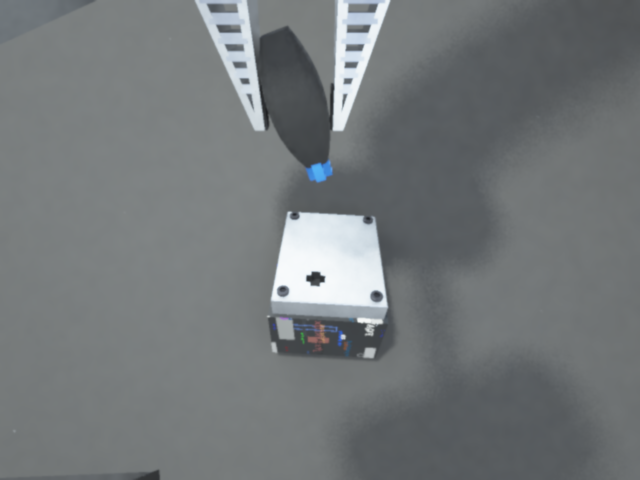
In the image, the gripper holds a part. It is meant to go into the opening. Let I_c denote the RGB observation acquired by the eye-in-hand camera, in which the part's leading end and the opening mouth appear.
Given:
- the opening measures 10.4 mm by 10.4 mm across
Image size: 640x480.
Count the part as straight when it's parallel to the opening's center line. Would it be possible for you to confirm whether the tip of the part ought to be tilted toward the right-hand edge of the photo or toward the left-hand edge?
It ought to be tilted toward the left-hand edge.
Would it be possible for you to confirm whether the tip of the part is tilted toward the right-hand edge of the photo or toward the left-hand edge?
It is tilted toward the right-hand edge.
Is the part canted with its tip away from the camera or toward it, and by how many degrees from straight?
Tip toward the camera, 2°
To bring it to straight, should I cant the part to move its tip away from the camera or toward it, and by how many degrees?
Tip away from the camera, 2°
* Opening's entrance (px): (315, 278)
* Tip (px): (321, 175)
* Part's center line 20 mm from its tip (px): (305, 127)
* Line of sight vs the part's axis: 63 deg
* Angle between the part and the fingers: 17 deg
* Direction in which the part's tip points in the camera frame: [0.29, 0.71, 0.64]
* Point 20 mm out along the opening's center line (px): (316, 253)
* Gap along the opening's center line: 64.7 mm
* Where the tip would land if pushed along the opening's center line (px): (316, 279)
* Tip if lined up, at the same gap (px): (320, 175)
